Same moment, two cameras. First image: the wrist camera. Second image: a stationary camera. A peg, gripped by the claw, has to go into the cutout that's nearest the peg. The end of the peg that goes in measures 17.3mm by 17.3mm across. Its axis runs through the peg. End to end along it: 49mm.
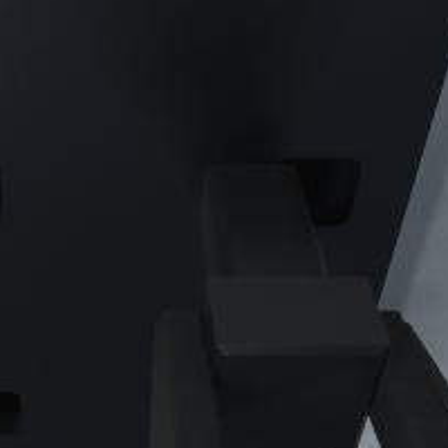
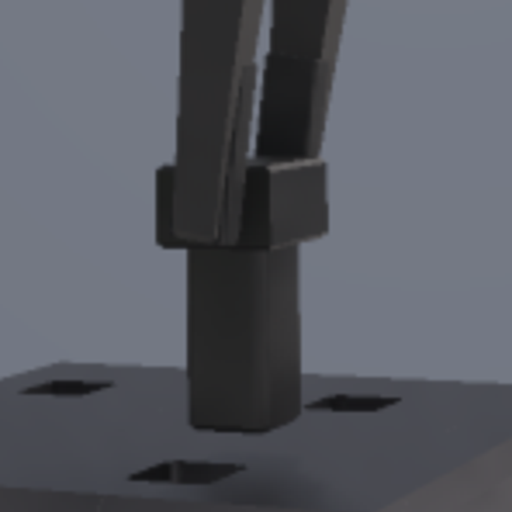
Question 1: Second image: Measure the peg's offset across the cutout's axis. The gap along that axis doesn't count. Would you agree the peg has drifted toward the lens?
No

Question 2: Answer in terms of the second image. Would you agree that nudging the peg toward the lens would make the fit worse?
No

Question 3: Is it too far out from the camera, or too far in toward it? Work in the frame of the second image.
Too far out from the camera, 11 mm.

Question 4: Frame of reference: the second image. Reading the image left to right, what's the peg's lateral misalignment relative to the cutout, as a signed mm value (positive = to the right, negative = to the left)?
+11 mm

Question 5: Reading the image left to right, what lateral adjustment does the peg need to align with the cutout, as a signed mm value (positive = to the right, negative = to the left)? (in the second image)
-11 mm
